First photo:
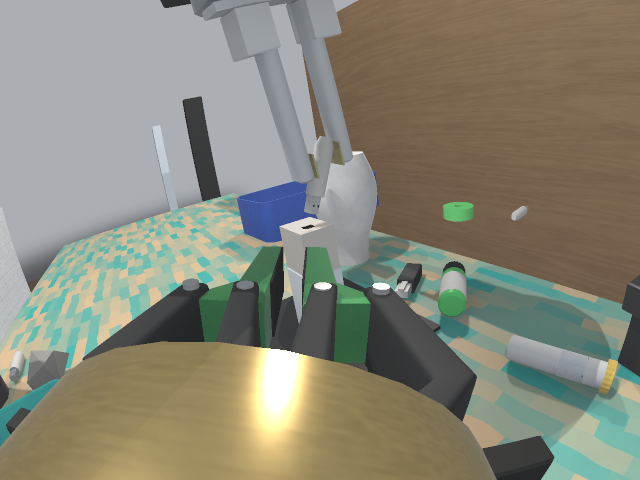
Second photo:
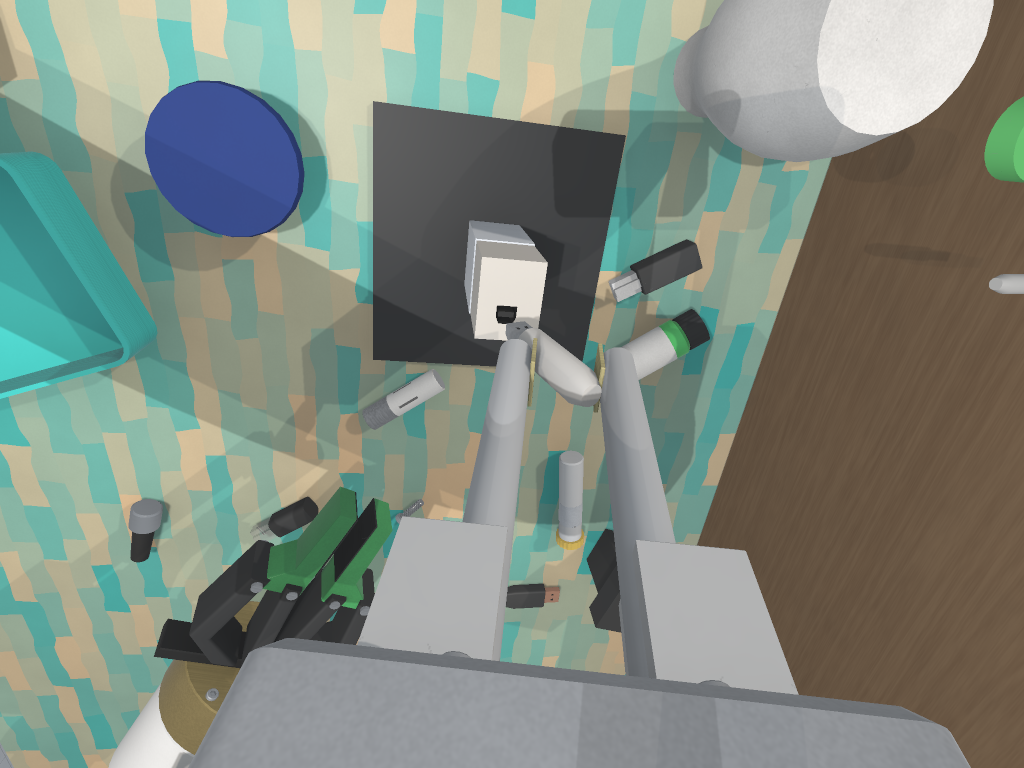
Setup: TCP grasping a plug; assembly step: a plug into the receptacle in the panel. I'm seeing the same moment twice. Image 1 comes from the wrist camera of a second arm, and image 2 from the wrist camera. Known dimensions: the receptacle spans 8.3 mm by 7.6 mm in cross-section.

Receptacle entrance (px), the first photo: (308,227)
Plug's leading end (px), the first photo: (311,213)
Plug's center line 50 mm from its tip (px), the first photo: (325,140)
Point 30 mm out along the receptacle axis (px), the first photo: (301,184)
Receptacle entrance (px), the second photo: (506,315)
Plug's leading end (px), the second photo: (514,330)
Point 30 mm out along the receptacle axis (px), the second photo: (515,342)
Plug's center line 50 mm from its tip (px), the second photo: (588,392)
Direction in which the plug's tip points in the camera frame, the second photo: [-0.47, -0.47, 0.75]
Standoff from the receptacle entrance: 9.5 mm
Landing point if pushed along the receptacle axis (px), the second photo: (511,322)
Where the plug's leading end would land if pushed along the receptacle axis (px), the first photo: (313,226)
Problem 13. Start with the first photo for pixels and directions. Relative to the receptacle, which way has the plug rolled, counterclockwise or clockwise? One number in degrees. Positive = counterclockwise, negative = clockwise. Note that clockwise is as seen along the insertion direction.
+3
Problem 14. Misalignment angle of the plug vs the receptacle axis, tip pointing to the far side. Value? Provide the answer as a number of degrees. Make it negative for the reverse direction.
-8
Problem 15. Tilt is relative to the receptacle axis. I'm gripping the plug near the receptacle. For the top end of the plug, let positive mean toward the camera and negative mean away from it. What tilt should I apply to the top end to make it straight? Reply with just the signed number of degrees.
8
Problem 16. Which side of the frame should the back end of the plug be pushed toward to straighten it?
Left
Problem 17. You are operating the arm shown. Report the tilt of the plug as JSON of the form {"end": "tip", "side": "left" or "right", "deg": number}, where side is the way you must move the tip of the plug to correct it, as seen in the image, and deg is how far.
{"end": "tip", "side": "right", "deg": 20}
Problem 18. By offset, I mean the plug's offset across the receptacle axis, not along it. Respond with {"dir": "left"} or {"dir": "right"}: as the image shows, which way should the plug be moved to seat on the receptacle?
{"dir": "left"}
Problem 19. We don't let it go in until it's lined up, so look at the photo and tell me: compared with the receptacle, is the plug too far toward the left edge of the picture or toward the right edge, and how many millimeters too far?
Toward the right edge, 3.6 mm
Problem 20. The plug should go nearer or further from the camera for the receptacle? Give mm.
Further, 1.5 mm.
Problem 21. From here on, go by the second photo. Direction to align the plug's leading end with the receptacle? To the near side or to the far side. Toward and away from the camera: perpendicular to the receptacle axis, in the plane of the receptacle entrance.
Near side
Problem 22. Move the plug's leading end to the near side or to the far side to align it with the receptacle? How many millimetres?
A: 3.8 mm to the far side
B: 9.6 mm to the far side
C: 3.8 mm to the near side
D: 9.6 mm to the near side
C
